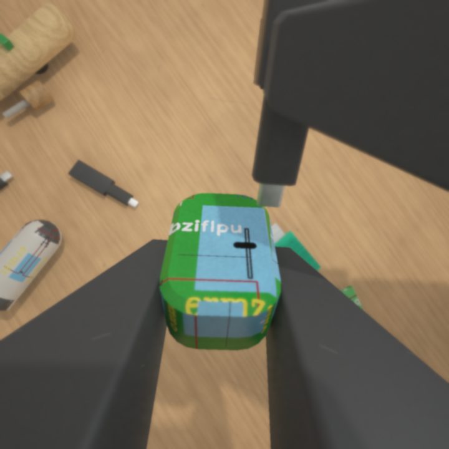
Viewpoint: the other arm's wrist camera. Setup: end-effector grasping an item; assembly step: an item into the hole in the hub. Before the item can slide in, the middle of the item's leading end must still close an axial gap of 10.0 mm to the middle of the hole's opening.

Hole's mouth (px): [244, 245]
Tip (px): [268, 204]
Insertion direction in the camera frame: [-0.05, 0.74, 0.68]
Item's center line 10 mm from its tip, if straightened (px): [277, 161]
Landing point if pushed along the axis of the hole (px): [261, 239]
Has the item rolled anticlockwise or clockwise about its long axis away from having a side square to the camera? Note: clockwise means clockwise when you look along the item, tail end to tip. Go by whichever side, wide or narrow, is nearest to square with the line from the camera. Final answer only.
Anticlockwise
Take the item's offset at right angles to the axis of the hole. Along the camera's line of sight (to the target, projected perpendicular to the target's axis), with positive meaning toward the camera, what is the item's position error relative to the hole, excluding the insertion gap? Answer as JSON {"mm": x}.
{"mm": -2.6}
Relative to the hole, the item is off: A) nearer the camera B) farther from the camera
B
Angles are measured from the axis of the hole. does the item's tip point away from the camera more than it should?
no
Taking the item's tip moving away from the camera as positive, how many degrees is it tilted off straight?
-13°
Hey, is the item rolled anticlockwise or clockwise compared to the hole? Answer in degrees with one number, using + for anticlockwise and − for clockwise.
2
